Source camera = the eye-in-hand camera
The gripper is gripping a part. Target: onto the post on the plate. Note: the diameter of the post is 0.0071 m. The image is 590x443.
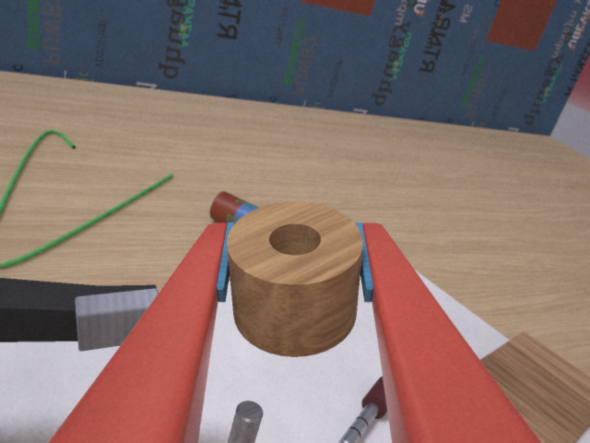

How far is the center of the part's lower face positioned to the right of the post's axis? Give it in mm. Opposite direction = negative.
+3.7
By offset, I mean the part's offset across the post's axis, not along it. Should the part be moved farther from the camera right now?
No
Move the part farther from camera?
No
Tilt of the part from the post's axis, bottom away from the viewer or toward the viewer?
away
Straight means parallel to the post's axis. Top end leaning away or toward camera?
toward
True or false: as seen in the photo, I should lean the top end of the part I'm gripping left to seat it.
False
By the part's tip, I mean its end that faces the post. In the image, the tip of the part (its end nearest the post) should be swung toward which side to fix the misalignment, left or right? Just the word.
left
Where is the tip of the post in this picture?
(250, 409)
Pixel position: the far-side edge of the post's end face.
(252, 401)
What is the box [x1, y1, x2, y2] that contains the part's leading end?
[233, 269, 356, 357]
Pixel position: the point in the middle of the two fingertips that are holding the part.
(294, 228)
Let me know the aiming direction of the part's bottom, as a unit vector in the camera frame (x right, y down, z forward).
[0.00, 0.81, 0.58]
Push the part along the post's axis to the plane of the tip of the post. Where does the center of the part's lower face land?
(266, 404)
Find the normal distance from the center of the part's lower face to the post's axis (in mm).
4.9 mm
